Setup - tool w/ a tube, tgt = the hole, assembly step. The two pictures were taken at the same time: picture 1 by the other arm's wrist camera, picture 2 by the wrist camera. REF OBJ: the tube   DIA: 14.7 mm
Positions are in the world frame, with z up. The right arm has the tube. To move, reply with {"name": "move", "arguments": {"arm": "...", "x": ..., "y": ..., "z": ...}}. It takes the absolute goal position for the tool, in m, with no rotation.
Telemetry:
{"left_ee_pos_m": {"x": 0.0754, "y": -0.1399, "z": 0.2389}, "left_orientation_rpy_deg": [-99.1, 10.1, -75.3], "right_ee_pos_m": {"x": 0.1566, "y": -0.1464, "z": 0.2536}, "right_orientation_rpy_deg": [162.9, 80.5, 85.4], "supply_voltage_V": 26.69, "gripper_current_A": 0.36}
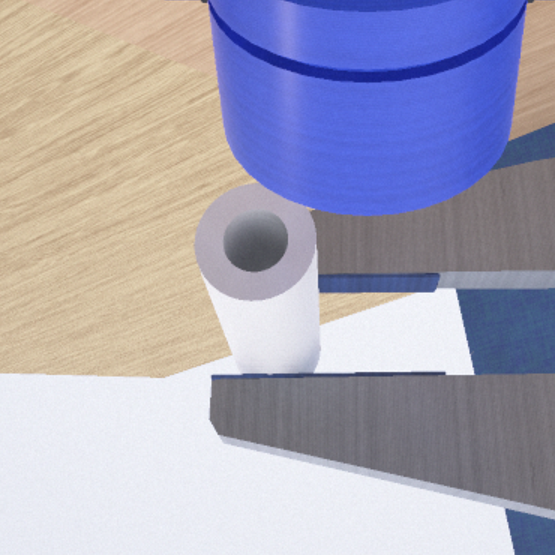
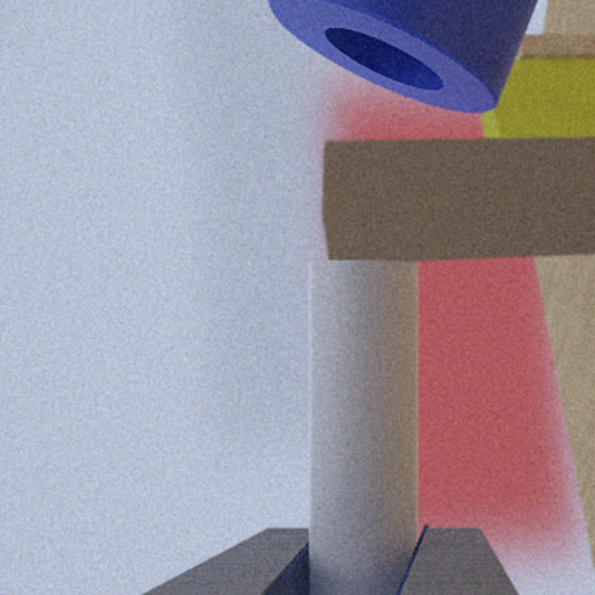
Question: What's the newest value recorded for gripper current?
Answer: 0.36 A

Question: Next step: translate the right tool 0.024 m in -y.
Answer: {"name": "move", "arguments": {"arm": "right", "x": 0.1566, "y": -0.1704, "z": 0.2536}}
